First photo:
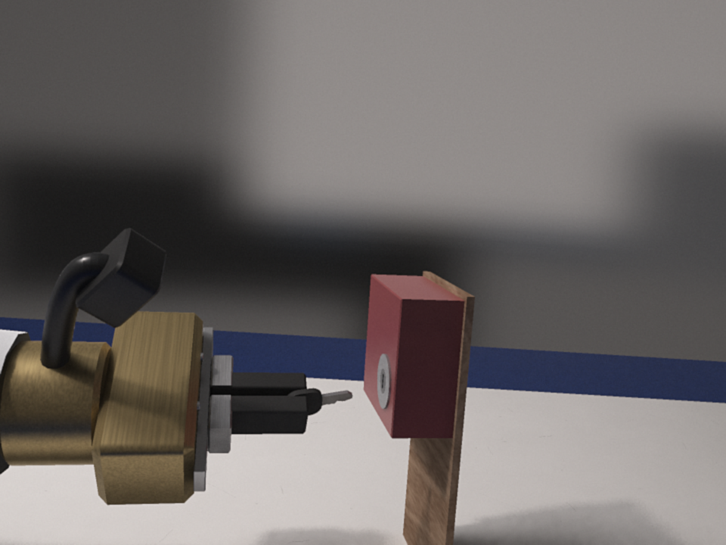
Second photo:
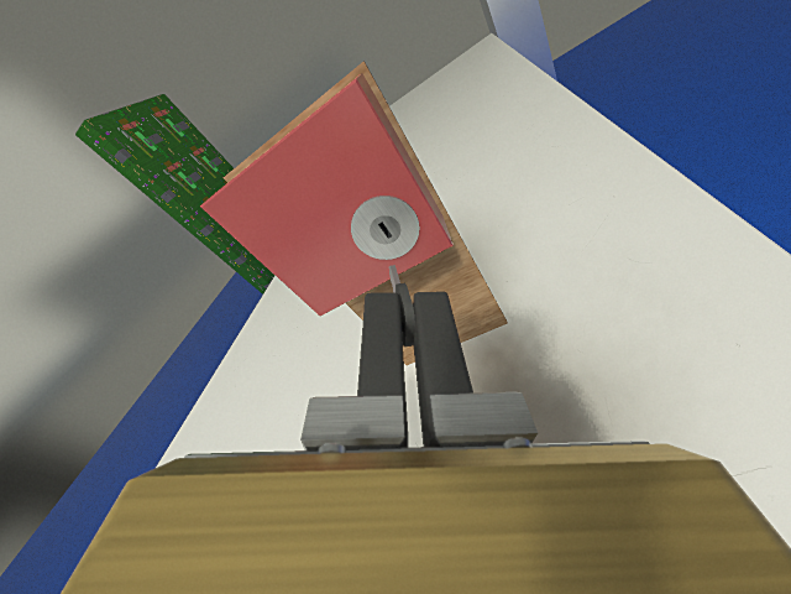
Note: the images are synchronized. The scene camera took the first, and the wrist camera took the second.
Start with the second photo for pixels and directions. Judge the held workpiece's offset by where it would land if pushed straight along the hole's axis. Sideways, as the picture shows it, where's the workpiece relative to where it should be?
Too far right
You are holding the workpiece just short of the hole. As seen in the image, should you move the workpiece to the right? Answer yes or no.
No
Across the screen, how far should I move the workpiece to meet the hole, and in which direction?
2.4 mm to the left
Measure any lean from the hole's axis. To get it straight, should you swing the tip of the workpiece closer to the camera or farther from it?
farther
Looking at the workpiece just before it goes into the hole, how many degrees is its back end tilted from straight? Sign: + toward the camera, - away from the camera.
-4°
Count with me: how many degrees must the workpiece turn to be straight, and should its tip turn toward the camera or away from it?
4 degrees, away from the camera.
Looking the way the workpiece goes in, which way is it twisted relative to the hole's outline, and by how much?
Clockwise, 32°
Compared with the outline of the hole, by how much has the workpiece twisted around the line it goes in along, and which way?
Clockwise, 32°.
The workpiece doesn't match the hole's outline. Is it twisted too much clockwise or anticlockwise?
clockwise
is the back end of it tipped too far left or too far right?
right
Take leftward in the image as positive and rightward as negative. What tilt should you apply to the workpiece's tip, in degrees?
-9°
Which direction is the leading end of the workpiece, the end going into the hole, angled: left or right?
left
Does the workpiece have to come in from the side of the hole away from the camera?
Yes
